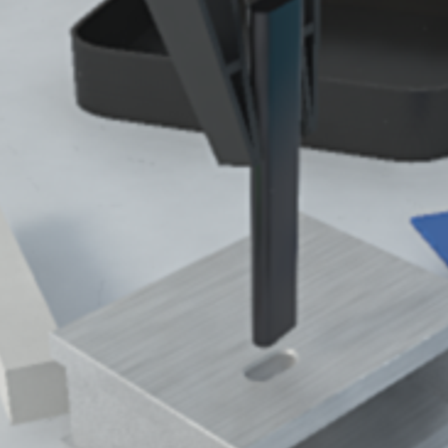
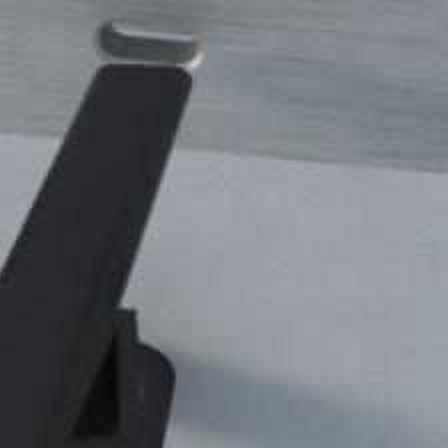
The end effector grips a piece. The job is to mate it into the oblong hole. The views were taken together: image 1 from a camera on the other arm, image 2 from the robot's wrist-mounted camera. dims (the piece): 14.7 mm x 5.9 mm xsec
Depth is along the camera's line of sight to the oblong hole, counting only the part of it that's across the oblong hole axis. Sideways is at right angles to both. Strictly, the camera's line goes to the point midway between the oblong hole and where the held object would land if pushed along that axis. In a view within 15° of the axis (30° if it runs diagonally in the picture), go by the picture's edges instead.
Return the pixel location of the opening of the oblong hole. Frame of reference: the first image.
(271, 364)
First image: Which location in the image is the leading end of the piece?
(274, 332)
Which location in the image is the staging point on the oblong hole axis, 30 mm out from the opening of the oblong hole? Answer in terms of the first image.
(273, 259)
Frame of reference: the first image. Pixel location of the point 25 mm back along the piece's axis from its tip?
(274, 245)
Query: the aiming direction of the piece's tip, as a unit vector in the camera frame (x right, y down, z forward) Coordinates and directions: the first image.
[0.03, 0.76, 0.65]
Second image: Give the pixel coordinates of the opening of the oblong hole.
(148, 46)
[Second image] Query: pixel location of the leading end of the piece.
(143, 81)
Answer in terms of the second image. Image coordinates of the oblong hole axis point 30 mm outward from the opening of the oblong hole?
(106, 171)
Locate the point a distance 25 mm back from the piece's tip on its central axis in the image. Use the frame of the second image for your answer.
(96, 197)
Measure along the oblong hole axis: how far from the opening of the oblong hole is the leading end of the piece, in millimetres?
9.3 mm
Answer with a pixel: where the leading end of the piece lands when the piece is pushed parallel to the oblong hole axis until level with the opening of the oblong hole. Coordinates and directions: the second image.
(154, 47)
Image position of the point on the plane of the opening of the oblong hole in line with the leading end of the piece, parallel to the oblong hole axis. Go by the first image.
(273, 363)
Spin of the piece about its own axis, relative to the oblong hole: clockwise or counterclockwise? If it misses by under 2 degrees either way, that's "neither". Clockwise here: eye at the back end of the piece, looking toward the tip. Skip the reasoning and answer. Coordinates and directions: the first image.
Counterclockwise
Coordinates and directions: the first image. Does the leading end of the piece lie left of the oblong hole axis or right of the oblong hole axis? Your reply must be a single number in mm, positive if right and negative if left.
+0.7
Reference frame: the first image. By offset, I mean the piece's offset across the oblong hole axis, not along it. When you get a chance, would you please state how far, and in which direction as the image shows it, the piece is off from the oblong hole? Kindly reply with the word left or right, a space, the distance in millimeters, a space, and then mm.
right 0.7 mm
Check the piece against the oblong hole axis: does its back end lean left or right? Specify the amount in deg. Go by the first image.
0.7 degrees left
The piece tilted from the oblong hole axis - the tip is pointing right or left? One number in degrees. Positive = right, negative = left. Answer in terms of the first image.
+0.7
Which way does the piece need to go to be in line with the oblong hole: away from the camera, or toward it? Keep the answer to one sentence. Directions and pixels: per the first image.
It needs to go toward the camera.
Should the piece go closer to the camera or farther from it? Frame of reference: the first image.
Closer
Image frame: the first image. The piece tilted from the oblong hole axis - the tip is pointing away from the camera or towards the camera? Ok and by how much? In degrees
3.4 degrees away
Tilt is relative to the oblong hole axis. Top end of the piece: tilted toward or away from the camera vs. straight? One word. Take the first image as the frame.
toward
